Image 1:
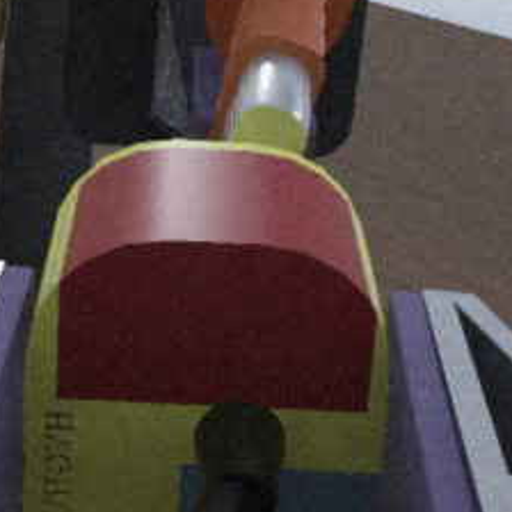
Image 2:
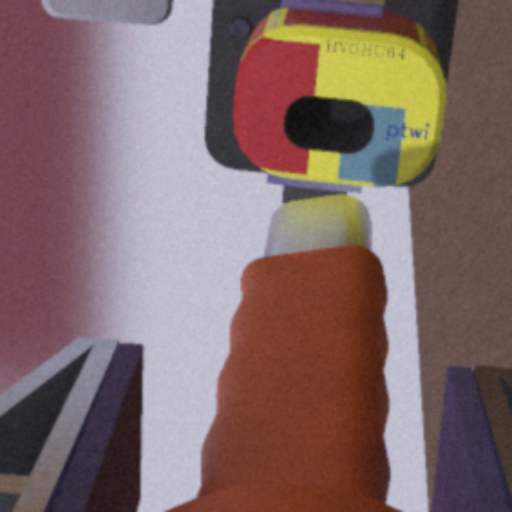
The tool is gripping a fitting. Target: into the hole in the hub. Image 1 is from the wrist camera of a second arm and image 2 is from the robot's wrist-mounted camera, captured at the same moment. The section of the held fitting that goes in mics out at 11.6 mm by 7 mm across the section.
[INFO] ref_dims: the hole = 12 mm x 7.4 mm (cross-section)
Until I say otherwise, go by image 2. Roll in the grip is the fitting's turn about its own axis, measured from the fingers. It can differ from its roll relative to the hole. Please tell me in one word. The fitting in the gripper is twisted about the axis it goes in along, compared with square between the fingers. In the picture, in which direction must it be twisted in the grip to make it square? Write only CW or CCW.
CW

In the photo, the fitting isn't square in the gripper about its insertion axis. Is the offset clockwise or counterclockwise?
Counterclockwise

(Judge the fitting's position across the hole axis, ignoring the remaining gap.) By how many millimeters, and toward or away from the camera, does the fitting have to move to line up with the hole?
3 mm toward the camera.

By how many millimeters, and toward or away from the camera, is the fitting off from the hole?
3 mm away from the camera.

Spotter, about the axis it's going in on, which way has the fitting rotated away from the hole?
Counterclockwise

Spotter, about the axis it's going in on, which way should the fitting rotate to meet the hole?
Clockwise

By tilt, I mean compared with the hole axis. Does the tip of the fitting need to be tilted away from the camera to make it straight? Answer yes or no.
yes
